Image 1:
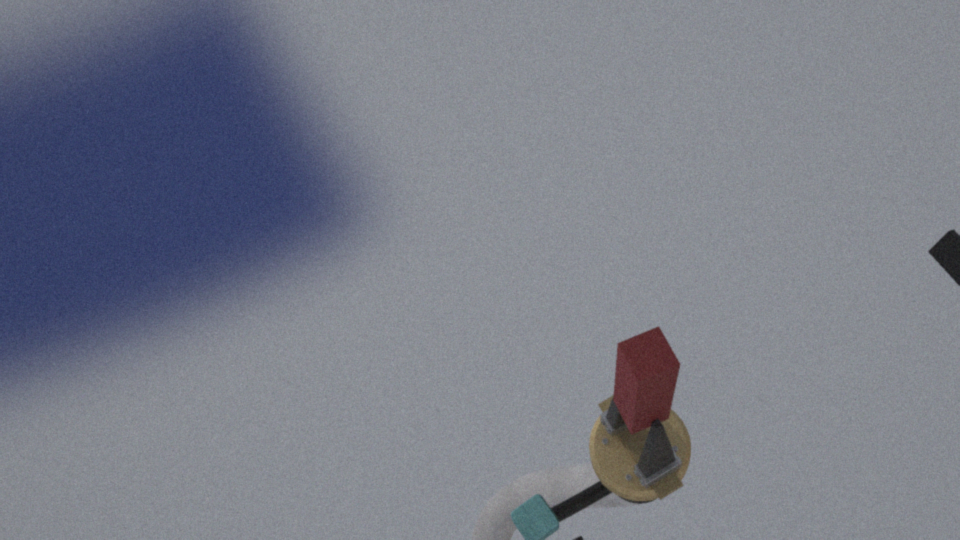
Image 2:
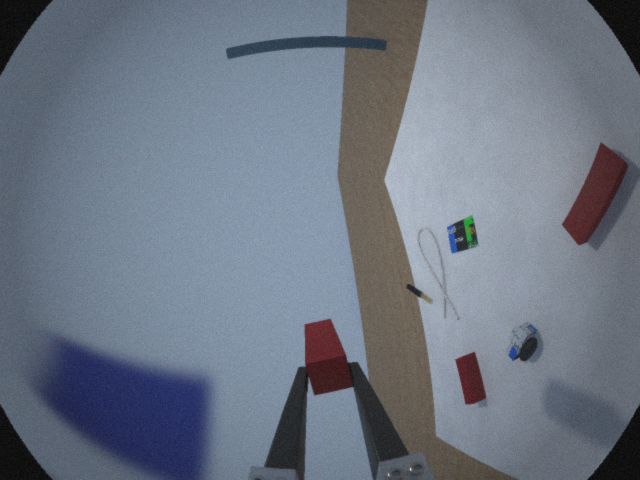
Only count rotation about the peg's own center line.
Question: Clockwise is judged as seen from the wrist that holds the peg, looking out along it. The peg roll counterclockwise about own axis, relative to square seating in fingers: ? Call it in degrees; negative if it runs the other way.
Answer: +7
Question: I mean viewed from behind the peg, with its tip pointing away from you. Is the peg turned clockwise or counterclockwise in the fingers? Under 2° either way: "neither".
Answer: counterclockwise
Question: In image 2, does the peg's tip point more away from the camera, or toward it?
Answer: away
